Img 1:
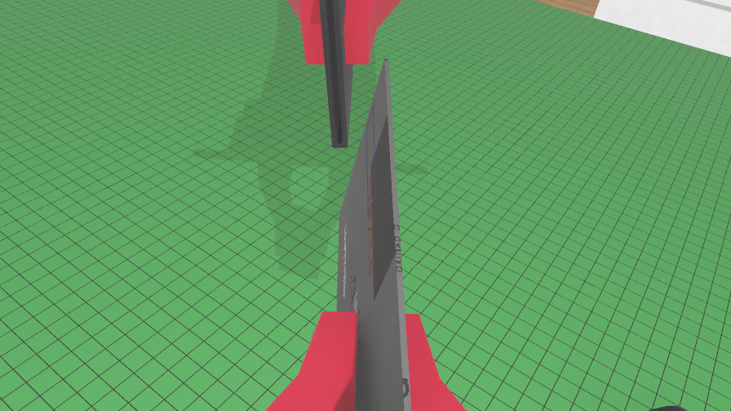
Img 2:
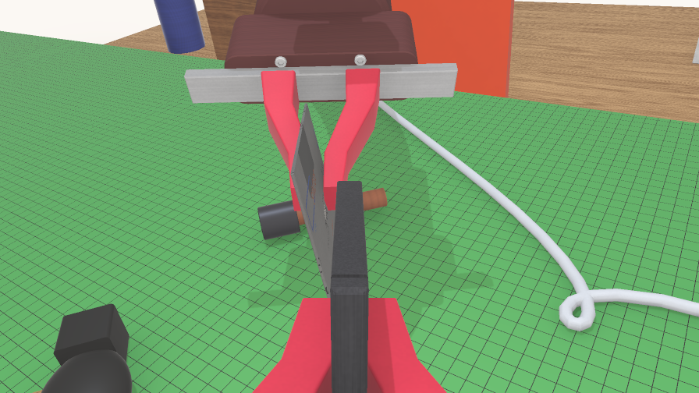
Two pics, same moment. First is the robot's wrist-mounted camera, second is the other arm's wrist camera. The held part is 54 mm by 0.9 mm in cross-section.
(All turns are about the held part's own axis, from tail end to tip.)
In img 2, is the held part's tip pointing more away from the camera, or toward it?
toward

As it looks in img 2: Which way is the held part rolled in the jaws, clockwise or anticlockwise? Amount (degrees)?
anticlockwise, 12 deg

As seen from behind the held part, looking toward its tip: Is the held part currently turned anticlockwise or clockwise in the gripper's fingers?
clockwise
